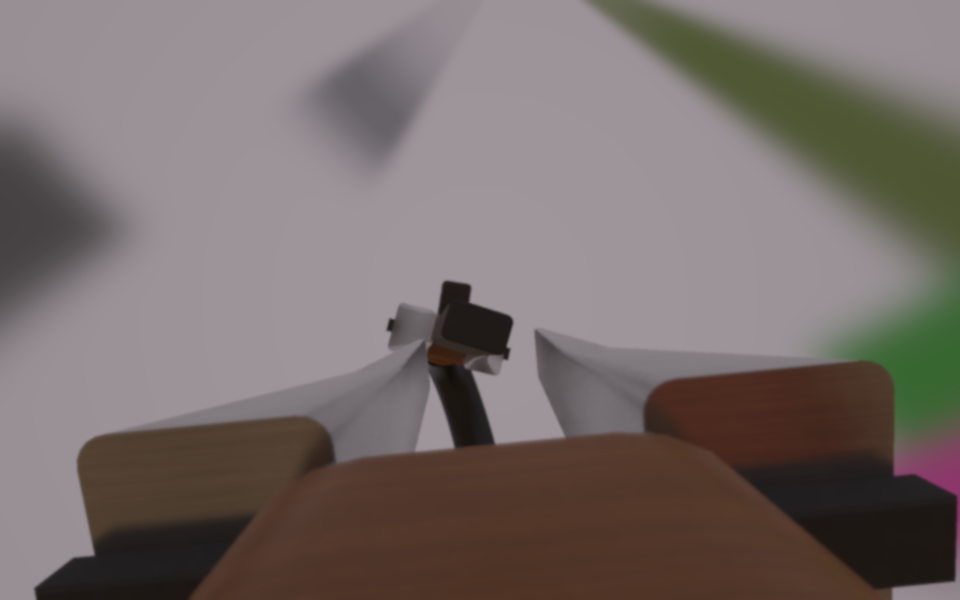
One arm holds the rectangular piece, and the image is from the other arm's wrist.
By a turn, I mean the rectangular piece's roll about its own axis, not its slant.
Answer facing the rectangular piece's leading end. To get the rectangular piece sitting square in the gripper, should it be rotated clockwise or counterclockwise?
counterclockwise

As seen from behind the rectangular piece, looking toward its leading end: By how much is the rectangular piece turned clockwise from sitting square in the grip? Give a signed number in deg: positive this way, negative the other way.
-3
